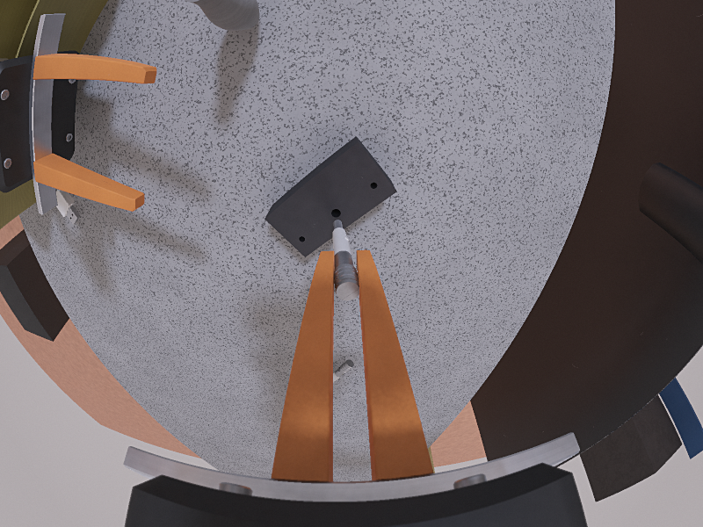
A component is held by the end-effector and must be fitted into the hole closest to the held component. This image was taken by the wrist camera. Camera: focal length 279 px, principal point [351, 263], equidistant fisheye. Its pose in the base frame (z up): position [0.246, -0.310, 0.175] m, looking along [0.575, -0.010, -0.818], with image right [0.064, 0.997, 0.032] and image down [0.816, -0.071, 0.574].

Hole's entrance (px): [336, 213]
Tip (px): [337, 223]
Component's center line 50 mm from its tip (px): [346, 278]
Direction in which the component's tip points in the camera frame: [-0.11, -0.53, 0.84]
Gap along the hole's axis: 4.4 mm
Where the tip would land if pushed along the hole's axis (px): [337, 219]
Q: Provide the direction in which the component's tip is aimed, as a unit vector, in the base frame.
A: [0.05, -0.08, -1.00]
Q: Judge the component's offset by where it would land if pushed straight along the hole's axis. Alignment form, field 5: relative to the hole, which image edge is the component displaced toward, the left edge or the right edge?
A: Right edge
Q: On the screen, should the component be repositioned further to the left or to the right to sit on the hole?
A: It should be repositioned further to the left.
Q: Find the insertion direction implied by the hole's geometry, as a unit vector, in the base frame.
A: [0.00, 0.00, -1.00]
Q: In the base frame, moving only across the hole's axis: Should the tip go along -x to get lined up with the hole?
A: Yes
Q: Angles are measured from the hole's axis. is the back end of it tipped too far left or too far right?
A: right
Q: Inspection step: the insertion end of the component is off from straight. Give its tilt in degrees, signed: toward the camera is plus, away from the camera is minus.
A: -3°
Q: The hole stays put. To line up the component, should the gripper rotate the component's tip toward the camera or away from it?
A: Rotate the tip 3° toward the camera.
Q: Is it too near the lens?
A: No
